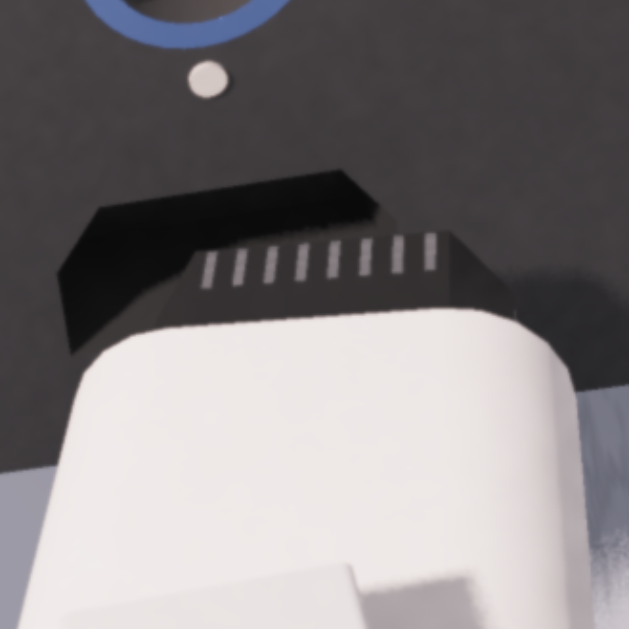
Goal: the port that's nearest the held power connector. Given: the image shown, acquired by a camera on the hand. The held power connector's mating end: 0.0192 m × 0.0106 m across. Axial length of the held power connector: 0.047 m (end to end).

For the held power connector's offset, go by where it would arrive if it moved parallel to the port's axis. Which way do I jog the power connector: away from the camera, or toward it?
away
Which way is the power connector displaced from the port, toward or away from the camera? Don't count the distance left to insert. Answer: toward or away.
toward
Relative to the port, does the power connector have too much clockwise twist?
No.
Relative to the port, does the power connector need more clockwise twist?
Yes.
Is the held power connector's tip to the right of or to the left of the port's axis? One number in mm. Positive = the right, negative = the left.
+5.0
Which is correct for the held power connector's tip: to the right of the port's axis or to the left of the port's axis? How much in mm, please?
Right, 5.0 mm
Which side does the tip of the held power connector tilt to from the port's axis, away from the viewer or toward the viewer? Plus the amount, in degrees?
Away, 10 degrees
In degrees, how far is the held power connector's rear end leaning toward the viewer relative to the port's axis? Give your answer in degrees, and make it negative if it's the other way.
+10
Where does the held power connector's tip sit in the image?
(332, 319)
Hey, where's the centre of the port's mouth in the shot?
(226, 262)
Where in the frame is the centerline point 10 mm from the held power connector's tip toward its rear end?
(323, 427)
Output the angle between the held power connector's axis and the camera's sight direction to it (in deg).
34 degrees
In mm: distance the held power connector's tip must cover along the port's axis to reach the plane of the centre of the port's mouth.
8.4 mm
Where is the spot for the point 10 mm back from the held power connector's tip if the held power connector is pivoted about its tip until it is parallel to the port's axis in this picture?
(368, 447)
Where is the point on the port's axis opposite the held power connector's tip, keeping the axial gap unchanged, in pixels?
(248, 357)
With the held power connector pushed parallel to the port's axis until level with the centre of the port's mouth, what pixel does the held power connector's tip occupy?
(306, 225)
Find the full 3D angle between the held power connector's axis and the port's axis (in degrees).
15 degrees
